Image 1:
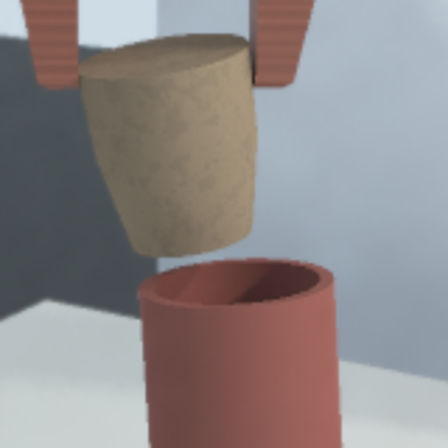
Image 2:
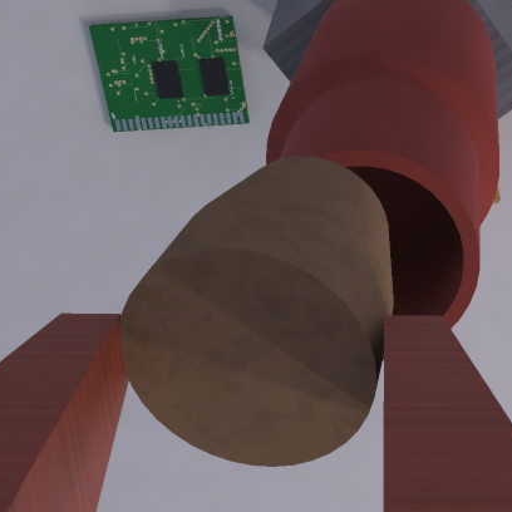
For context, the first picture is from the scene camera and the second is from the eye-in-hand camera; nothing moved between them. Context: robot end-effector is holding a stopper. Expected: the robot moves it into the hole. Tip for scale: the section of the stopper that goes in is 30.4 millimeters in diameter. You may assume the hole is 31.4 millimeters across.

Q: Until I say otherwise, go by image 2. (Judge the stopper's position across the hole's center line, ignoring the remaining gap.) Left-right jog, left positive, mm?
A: -9 mm
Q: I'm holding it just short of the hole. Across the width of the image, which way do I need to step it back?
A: To the right.
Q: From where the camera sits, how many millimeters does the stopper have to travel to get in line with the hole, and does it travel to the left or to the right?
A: 9 mm, to the right
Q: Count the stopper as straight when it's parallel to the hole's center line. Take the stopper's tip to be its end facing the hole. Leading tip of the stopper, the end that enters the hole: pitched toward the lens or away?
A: Toward the lens
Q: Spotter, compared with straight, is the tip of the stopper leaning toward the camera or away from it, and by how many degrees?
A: Toward the camera, 5.8°
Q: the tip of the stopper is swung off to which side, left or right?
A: right
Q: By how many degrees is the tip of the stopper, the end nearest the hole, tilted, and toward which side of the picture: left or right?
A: 4.7° to the right
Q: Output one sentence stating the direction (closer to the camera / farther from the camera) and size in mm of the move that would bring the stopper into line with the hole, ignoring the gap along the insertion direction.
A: Move it 7 mm farther from the camera.
